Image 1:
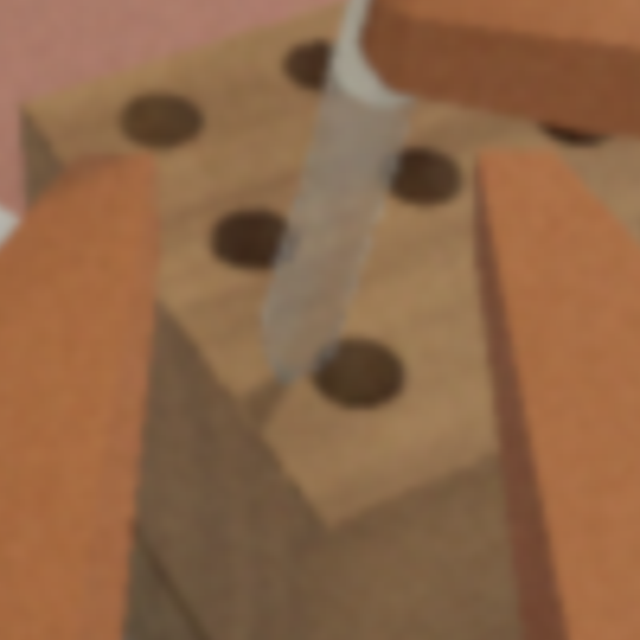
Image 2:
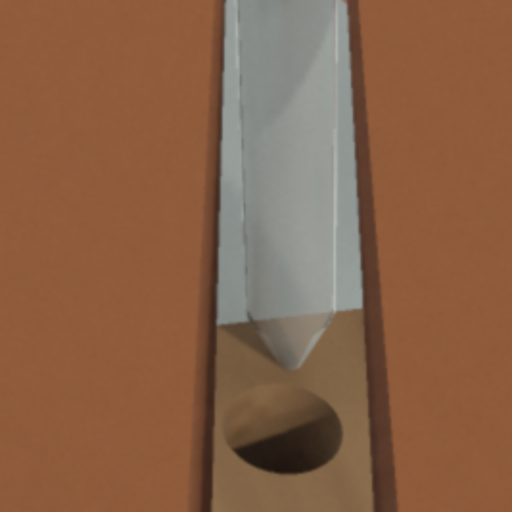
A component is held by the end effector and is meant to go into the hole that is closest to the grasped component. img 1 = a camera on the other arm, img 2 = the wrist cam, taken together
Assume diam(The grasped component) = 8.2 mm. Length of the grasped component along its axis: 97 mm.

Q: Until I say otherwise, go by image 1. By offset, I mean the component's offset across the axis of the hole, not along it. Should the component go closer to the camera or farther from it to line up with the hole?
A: Farther

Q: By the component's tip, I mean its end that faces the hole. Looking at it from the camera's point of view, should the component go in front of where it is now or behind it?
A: behind

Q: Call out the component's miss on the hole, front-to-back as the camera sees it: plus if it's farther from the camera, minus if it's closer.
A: -1.8 mm

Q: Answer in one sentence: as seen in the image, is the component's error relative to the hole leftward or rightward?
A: Its error is leftward.

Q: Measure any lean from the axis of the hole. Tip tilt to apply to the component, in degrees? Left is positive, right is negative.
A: -8°

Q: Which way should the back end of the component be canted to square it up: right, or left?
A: It should be canted left.

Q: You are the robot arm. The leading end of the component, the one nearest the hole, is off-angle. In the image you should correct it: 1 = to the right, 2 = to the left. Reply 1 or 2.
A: 1

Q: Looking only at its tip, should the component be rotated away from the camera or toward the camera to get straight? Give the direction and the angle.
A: Toward the camera, 6°

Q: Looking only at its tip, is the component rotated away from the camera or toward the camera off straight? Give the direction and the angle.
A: Away from the camera, 6°
